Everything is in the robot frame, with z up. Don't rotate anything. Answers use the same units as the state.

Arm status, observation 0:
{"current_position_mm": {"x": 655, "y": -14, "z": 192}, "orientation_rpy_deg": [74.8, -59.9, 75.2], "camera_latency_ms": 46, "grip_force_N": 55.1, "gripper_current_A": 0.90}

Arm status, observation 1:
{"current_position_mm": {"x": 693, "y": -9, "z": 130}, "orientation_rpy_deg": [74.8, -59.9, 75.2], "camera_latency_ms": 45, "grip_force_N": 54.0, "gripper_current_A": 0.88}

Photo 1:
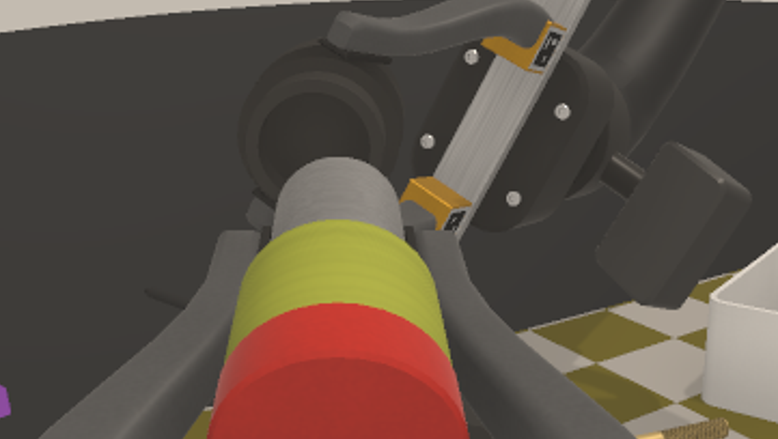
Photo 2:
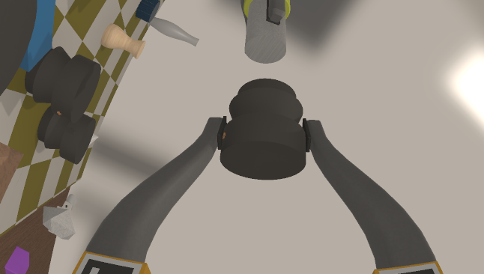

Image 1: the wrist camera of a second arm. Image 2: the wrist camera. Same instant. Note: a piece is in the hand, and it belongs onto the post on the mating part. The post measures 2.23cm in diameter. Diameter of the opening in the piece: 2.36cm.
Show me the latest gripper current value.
0.88 A

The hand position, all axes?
{"x": 693, "y": -9, "z": 130}

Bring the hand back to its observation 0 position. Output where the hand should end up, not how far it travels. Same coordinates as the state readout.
{"x": 655, "y": -14, "z": 192}
